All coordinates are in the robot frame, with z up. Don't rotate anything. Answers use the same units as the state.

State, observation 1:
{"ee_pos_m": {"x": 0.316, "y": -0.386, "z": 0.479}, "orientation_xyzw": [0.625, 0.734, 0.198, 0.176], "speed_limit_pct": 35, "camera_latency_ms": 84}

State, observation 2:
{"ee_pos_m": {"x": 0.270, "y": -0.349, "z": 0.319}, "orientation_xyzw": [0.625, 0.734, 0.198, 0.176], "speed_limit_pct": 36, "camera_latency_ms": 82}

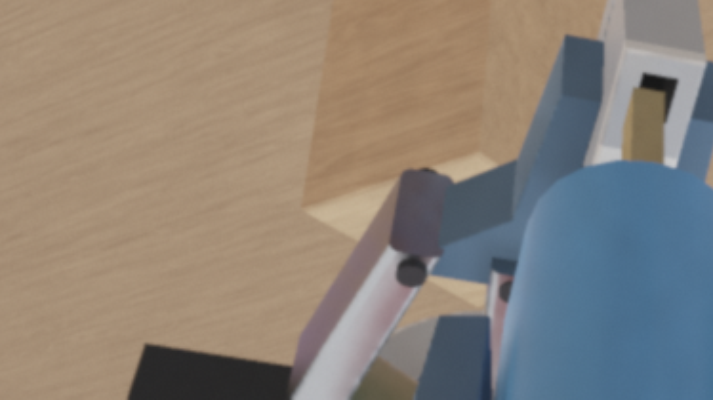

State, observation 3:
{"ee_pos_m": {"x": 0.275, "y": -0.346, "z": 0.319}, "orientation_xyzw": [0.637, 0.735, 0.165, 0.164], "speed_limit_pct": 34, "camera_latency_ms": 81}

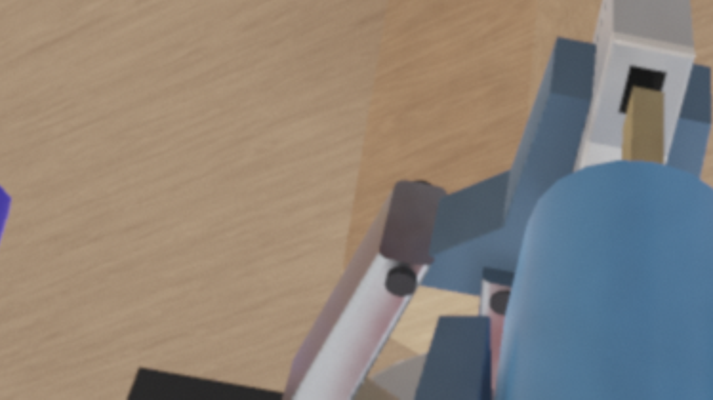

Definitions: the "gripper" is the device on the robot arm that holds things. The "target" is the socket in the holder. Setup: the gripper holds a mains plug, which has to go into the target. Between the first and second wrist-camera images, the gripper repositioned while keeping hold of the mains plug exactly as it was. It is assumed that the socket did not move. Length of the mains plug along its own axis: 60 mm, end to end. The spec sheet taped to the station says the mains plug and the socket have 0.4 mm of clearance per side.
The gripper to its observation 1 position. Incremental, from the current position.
{"x": 0.041, "y": -0.040, "z": 0.160}
